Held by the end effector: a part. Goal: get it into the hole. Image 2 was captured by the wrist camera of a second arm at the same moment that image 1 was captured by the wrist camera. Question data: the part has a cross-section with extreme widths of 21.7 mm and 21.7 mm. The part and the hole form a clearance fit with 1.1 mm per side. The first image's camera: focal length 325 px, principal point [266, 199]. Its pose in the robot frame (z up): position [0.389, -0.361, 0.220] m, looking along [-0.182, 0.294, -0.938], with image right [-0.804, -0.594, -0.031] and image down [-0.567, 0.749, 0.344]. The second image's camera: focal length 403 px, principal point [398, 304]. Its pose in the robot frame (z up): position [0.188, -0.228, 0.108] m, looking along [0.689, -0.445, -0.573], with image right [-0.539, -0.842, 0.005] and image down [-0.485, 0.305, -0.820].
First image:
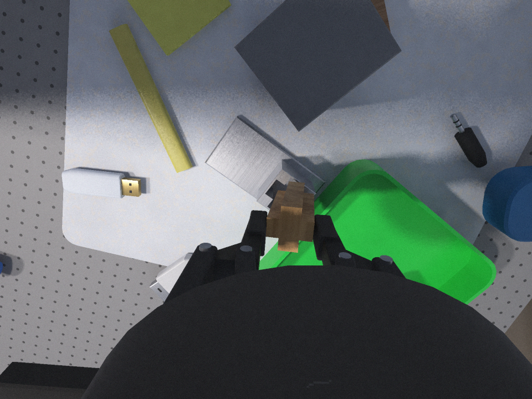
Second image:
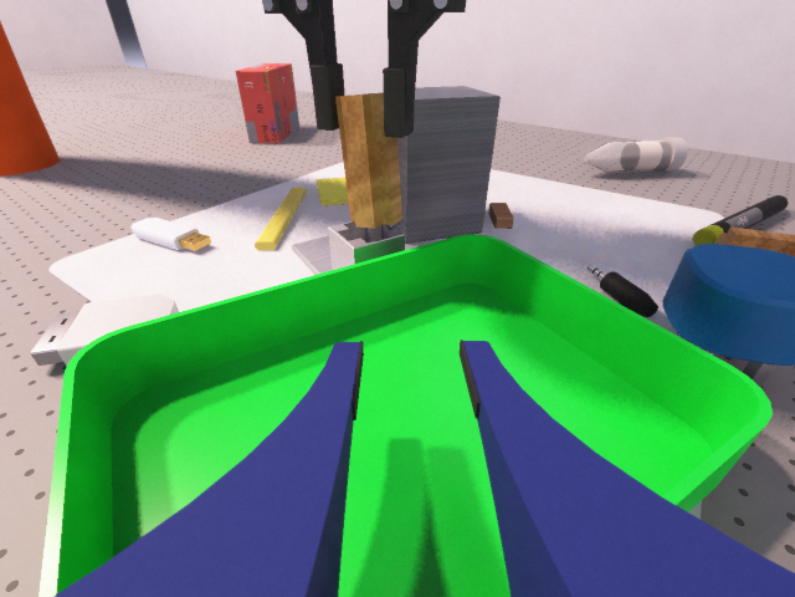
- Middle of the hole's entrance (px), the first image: [286, 197]
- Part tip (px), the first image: [295, 199]
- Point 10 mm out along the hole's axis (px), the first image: [286, 203]
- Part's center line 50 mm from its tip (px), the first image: [289, 228]
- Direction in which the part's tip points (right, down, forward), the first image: [0.14, -0.27, 0.95]
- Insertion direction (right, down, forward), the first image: [0.03, -0.34, 0.94]
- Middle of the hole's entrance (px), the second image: [365, 230]
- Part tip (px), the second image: [376, 220]
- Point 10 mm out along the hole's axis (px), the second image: [364, 210]
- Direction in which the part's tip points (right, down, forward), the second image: [0.07, 0.88, 0.48]
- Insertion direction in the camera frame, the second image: [-0.01, 0.82, 0.57]
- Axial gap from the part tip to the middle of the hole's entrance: 5.5 mm
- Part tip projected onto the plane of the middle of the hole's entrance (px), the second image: [376, 231]
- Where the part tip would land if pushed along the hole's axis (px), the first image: [294, 196]
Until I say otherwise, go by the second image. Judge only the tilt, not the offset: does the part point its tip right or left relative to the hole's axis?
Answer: Right
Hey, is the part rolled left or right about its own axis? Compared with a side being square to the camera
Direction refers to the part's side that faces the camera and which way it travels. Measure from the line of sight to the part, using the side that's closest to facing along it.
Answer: Left
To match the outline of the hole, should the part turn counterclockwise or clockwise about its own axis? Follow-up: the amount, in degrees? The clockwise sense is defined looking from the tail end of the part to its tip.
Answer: Clockwise, 33°
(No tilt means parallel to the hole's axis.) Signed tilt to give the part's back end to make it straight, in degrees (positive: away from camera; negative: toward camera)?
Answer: -7°
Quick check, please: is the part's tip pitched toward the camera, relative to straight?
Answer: Yes
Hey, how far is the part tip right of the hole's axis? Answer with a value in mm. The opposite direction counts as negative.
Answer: 5.2
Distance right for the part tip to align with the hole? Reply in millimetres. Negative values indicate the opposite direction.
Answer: -5.2
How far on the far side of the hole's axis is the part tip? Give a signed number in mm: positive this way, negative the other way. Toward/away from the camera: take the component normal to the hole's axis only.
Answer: -1.4
